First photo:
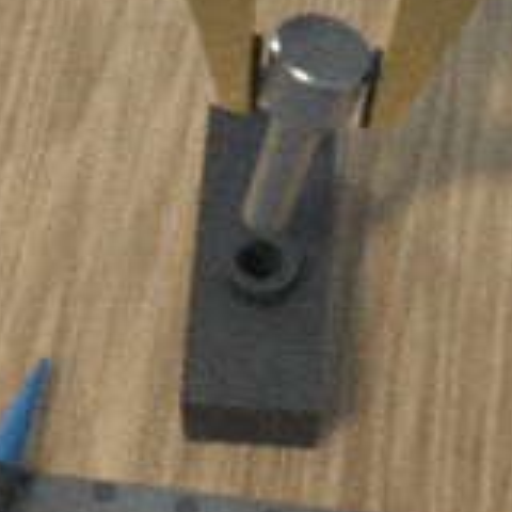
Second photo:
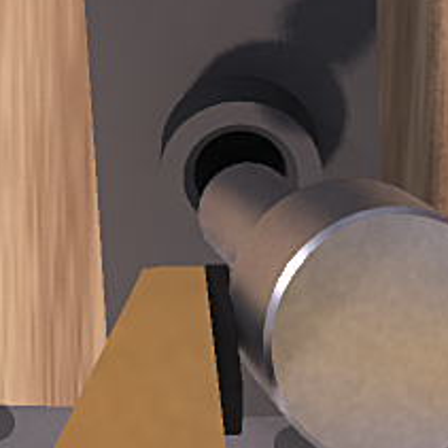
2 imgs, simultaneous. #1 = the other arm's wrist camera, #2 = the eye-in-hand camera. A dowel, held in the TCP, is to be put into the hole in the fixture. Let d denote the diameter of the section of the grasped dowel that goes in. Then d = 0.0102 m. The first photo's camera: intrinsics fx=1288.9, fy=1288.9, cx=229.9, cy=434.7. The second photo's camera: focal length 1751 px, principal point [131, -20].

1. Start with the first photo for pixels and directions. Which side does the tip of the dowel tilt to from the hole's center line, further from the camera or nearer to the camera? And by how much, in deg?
11 degrees nearer

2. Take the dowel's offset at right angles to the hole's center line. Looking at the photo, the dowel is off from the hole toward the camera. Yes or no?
No

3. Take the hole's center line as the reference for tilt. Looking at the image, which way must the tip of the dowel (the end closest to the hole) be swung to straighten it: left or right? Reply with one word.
right

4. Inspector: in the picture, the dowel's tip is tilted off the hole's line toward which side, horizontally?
Left
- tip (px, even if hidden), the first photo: [263, 219]
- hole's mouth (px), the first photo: [261, 257]
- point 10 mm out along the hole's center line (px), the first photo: [261, 235]
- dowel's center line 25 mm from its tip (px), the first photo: [291, 141]
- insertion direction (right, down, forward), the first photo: [0.02, 0.36, 0.93]
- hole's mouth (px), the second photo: [240, 178]
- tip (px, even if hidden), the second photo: [244, 209]
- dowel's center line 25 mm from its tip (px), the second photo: [306, 263]
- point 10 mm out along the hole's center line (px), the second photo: [241, 214]
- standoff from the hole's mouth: 14 mm
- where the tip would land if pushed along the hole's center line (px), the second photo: [242, 160]
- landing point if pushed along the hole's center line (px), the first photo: [263, 249]
